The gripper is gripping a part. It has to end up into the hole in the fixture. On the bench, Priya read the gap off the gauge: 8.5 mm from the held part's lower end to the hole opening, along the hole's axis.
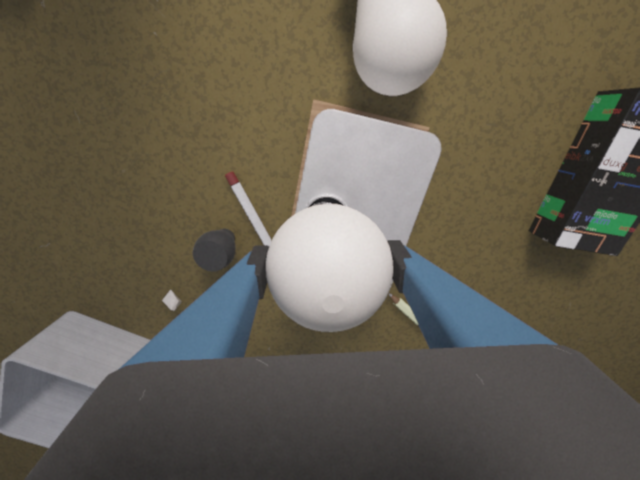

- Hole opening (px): (326, 217)
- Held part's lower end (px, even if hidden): (323, 221)
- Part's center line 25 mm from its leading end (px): (325, 237)
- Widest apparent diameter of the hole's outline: 42 px
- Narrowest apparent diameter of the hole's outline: 39 px
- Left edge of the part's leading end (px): (305, 221)
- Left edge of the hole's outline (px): (305, 217)
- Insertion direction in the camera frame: [0.02, -0.40, 0.92]
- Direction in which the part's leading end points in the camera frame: [-0.03, -0.40, 0.91]
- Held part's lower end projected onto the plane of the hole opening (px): (323, 217)
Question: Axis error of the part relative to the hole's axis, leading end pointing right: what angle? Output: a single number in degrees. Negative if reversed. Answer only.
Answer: -2.8
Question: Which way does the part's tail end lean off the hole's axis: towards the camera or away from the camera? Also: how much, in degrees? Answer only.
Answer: 0.3° away
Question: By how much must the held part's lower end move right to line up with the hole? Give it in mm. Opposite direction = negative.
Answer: 1.8
